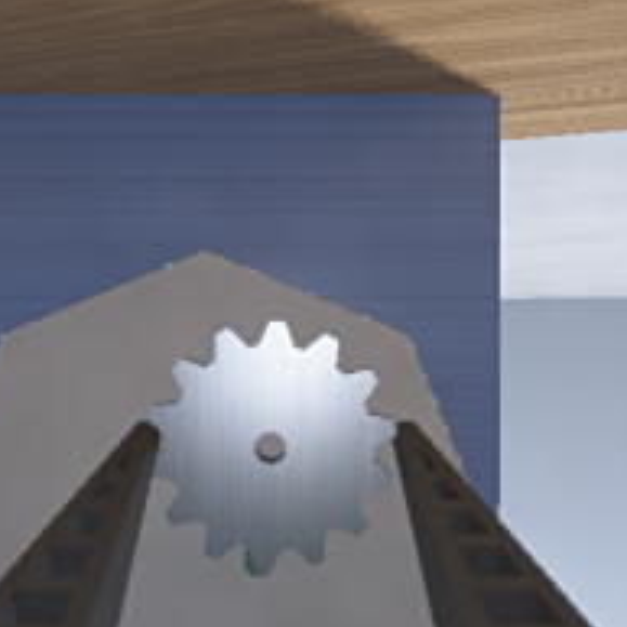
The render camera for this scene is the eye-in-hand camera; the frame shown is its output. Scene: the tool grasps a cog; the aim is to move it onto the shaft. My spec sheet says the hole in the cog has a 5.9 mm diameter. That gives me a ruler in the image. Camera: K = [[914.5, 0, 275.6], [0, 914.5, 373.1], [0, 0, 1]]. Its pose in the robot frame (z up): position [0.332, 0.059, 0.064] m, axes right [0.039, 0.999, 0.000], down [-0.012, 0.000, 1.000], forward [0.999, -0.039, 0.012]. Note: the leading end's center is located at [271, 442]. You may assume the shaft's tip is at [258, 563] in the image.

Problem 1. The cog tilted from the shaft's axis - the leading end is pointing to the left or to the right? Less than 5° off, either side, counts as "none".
none
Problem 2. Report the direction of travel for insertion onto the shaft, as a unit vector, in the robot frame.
[1.00, -0.04, 0.00]
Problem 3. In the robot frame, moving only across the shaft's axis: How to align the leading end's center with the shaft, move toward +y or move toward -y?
-y
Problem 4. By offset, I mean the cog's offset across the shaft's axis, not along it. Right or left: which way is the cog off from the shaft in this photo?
It's off to the right.
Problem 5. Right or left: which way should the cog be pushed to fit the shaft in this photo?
It should be pushed to the left.
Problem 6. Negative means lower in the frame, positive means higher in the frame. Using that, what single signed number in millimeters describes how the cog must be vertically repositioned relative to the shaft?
-24.5 mm
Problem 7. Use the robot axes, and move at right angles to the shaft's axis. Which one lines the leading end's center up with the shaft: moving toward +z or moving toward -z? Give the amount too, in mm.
+z, 24.5 mm
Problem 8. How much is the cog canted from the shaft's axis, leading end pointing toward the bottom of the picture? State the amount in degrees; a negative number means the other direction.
-1
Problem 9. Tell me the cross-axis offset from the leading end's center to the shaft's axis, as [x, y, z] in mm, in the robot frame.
[-0.1, -2.7, 24.5]
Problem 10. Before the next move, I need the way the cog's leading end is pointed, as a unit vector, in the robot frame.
[1.00, -0.02, -0.03]
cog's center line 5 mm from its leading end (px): [271, 445]
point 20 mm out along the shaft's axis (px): [256, 587]
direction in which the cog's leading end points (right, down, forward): [0.02, -0.04, 1.00]
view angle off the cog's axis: 7°
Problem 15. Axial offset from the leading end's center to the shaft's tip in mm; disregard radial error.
Can't tell exactly from nearly end-on: about 0 to 8 mm. A side view would help.
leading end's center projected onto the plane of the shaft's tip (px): [271, 440]
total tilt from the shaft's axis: 2°
